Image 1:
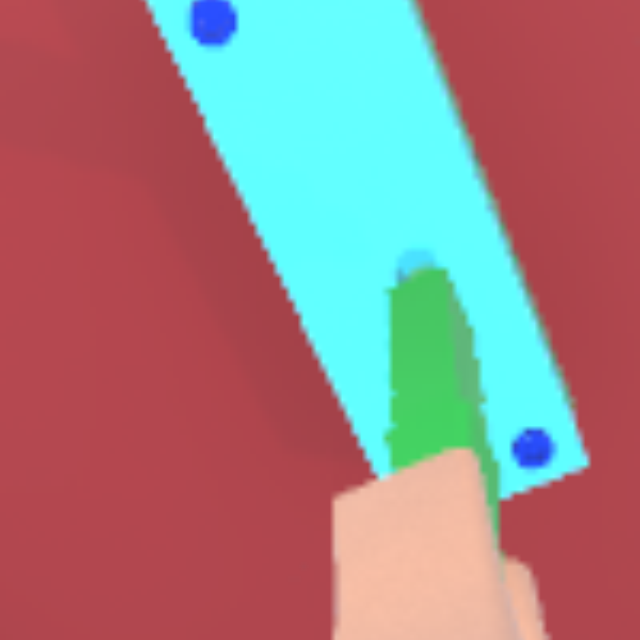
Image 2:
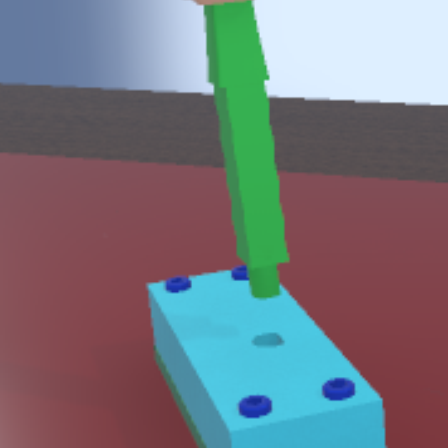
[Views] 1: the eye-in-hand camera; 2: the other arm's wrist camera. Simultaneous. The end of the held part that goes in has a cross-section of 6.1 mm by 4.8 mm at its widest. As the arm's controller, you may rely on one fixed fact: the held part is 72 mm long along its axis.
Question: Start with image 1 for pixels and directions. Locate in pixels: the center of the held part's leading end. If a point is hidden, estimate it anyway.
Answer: [429, 290]
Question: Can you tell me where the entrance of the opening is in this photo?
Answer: [422, 272]
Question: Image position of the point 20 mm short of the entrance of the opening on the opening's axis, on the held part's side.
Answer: [435, 348]
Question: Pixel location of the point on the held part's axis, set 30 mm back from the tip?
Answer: [439, 411]
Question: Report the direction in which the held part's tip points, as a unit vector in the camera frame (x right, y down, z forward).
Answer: [0.02, -0.60, 0.80]
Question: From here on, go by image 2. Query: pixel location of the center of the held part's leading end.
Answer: [267, 293]
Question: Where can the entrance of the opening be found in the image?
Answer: [270, 339]
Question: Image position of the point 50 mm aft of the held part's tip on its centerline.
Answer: [229, 15]
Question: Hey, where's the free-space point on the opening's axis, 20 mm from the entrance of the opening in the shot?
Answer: [259, 235]
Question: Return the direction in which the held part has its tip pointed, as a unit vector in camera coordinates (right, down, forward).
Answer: [0.11, 0.95, 0.30]
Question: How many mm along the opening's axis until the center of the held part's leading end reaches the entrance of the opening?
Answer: 8.5 mm
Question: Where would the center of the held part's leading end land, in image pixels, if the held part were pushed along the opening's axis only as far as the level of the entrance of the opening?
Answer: [271, 336]
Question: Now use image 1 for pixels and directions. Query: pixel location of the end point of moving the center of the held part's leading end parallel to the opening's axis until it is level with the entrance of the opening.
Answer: [423, 259]
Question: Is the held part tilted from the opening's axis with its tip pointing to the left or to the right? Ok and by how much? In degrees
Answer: right, 2°
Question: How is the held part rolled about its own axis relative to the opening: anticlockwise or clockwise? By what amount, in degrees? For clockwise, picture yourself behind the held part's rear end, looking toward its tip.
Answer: Can't tell exactly from this view: probably between 11° clockwise and 20° anticlockwise. I'd look again from closer, or from another side.
